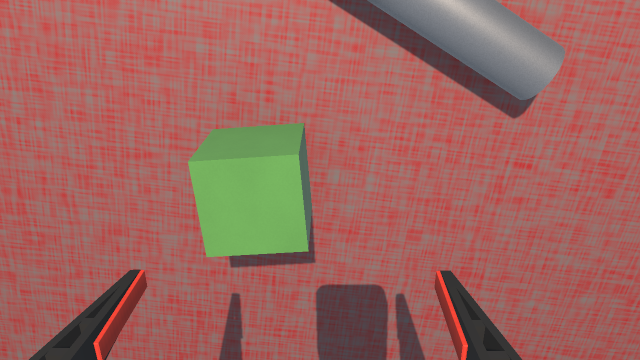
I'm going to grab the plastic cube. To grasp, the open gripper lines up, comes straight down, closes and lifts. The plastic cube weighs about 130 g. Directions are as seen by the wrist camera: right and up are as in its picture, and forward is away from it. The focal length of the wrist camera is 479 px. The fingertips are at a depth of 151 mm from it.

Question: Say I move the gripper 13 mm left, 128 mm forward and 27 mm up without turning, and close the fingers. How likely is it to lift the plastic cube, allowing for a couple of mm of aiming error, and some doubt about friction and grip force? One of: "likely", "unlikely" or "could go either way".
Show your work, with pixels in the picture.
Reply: Open fingertips: [203, 187] and [359, 187]
Their height above the table: 9 mm
Way in: clear.
The fingers overlap it by 44 mm from their tips.
Width at the pads: 53 mm
Once gripped, the pads press on it about 5° from head-on.
Weight: about 130 g
Center of mass: [257, 186], 8 mm horizontally from the middle of where it's gripped
The pads can hold that.
Answer: likely

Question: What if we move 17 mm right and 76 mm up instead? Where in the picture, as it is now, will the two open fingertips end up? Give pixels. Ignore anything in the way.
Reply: [201, 37] and [490, 34]

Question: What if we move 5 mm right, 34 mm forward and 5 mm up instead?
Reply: [191, 248] and [426, 248]
